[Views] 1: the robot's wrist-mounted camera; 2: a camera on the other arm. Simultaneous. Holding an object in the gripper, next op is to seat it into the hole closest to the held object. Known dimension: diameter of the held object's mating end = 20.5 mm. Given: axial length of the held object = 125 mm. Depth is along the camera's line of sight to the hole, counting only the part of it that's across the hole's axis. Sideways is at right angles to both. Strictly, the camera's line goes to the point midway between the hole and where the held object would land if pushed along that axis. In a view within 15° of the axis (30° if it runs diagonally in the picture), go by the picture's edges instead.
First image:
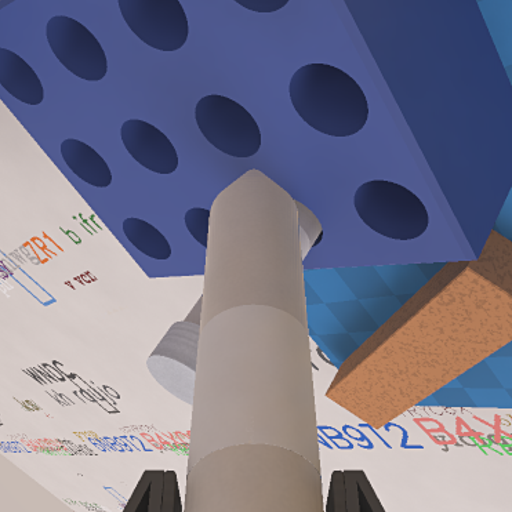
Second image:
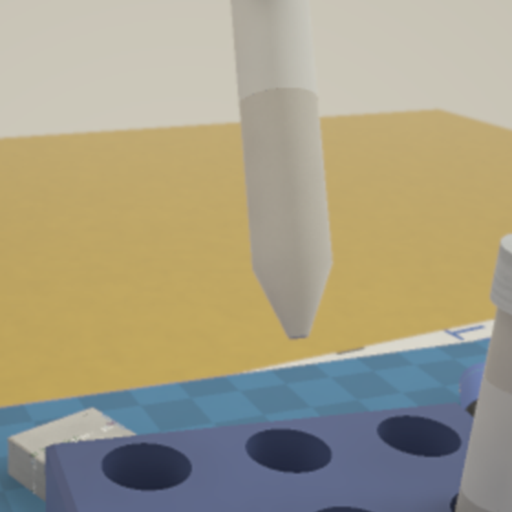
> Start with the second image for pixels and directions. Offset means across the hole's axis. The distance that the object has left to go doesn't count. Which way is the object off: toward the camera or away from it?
Toward the camera, 3.8 mm.
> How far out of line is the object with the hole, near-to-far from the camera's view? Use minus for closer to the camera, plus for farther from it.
-3.8 mm
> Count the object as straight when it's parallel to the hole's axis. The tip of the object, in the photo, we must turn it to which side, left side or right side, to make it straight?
left
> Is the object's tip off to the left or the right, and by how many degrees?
The right, 11°
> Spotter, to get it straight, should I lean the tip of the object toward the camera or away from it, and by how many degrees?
Away from the camera, 31°
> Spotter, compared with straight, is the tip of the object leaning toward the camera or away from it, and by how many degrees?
Toward the camera, 31°
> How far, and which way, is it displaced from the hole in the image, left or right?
0.8 mm left
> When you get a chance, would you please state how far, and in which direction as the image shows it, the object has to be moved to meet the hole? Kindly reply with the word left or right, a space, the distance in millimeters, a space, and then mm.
right 0.8 mm
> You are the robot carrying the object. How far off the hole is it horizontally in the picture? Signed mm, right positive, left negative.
-0.8 mm
